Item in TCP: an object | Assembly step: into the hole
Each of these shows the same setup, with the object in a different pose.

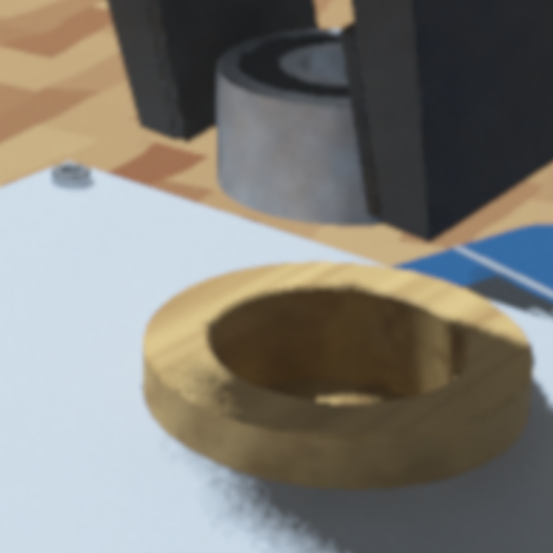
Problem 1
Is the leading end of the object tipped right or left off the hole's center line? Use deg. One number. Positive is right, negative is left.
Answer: 1.3
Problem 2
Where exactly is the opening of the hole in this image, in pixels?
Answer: (337, 339)
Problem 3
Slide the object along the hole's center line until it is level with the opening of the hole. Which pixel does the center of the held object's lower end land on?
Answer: (335, 339)
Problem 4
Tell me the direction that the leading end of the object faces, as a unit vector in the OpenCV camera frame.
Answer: [0.01, 0.91, 0.42]

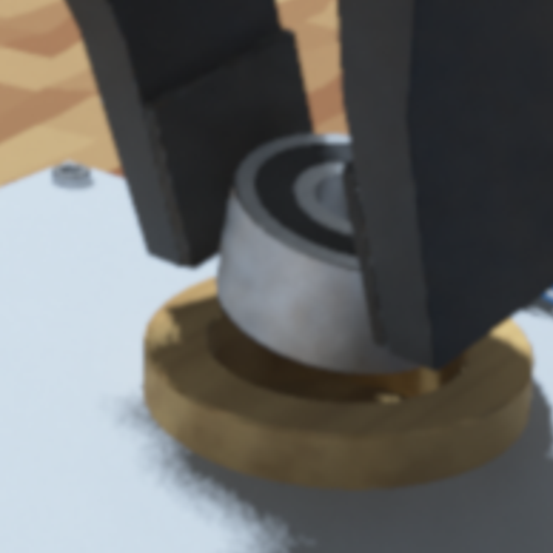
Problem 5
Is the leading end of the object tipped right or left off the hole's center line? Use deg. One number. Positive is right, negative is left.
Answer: -8.3
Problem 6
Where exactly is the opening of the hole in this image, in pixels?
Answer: (337, 339)
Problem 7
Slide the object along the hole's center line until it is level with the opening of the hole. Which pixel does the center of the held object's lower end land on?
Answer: (336, 340)
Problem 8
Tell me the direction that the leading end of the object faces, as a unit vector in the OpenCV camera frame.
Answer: [-0.14, 0.81, 0.58]

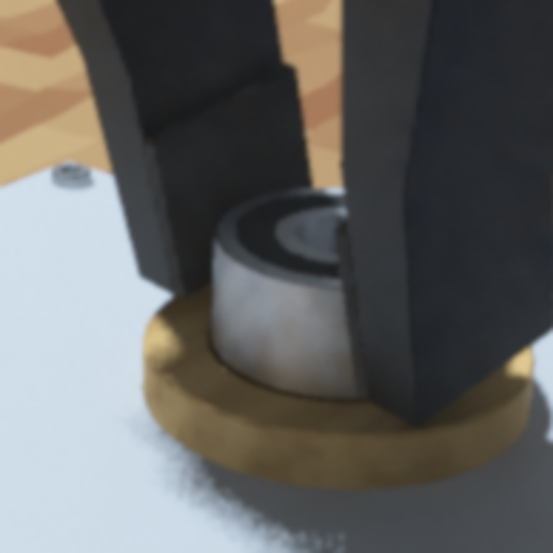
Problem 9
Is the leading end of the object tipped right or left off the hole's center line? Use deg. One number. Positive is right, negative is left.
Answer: 0.0
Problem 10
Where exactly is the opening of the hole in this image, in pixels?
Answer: (337, 339)
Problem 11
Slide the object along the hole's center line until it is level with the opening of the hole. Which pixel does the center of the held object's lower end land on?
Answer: (336, 340)
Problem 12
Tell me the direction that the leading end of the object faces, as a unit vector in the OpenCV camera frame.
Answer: [-0.01, 0.90, 0.44]

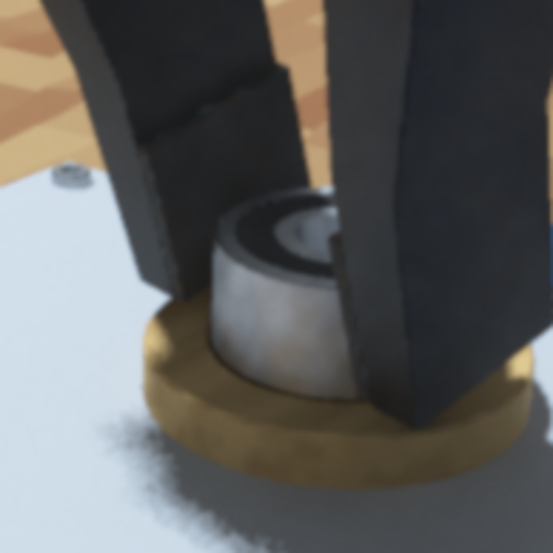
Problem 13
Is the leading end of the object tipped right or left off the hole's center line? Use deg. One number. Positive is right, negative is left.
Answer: 0.0
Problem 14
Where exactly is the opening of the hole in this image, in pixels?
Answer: (337, 339)
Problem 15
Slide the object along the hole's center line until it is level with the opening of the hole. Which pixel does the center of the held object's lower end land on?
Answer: (336, 340)
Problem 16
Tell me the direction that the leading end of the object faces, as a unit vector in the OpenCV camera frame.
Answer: [-0.01, 0.90, 0.44]
